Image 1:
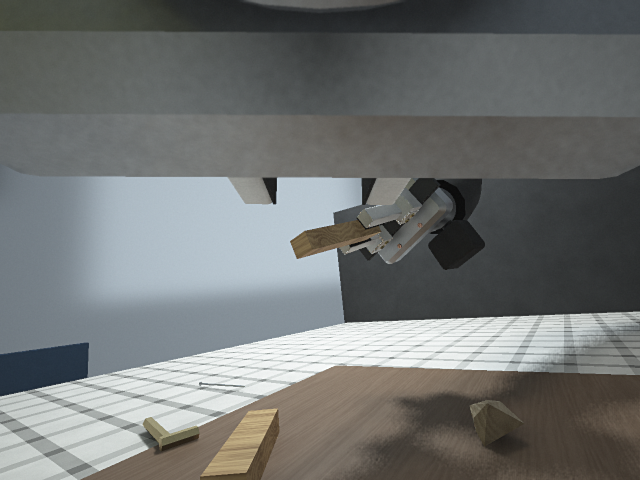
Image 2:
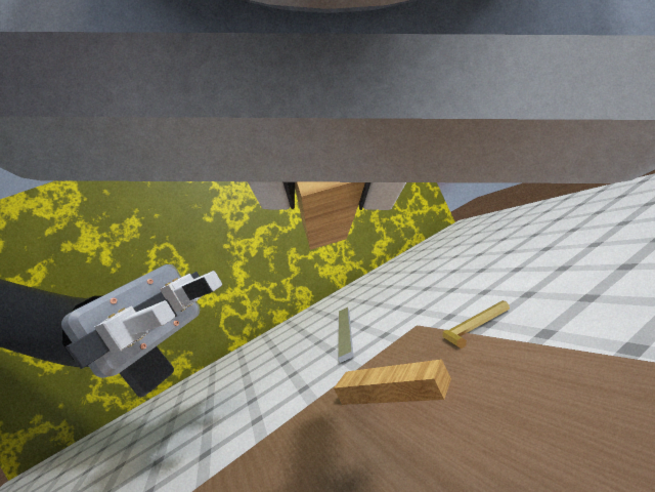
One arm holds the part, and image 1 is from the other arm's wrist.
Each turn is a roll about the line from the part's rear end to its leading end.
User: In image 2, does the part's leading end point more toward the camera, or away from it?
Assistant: away
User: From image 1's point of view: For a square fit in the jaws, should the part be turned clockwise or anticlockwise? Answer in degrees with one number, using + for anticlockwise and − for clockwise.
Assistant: 17
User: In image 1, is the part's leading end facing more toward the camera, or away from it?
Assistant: toward
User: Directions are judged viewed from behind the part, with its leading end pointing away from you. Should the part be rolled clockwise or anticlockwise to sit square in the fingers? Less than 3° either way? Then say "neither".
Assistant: clockwise
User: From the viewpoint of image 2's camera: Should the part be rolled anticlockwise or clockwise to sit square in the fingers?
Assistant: clockwise
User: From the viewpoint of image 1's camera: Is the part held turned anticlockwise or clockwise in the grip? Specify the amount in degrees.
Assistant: clockwise, 17°
